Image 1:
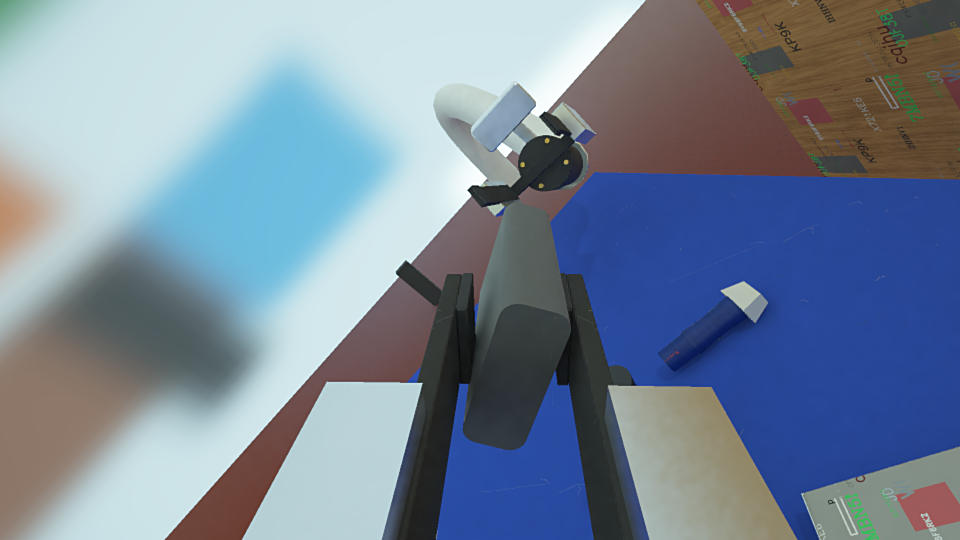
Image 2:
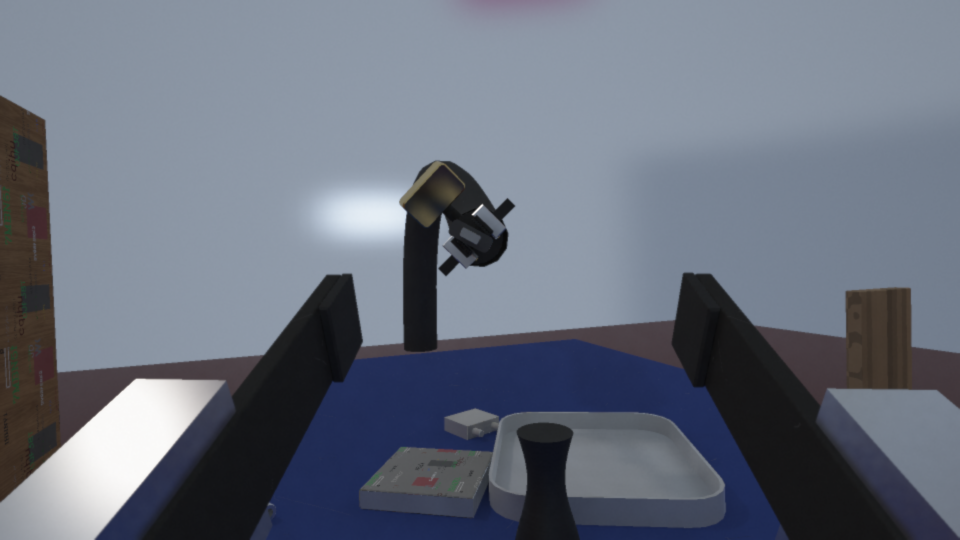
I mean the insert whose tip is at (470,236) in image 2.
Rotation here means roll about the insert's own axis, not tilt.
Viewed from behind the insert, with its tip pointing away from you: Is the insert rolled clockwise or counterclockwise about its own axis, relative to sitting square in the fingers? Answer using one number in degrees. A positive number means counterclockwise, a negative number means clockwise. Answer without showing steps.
-16.5
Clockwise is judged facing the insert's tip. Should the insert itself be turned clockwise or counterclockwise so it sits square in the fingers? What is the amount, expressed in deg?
clockwise, 16.5 degrees
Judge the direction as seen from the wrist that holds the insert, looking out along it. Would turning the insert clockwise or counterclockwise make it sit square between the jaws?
counterclockwise
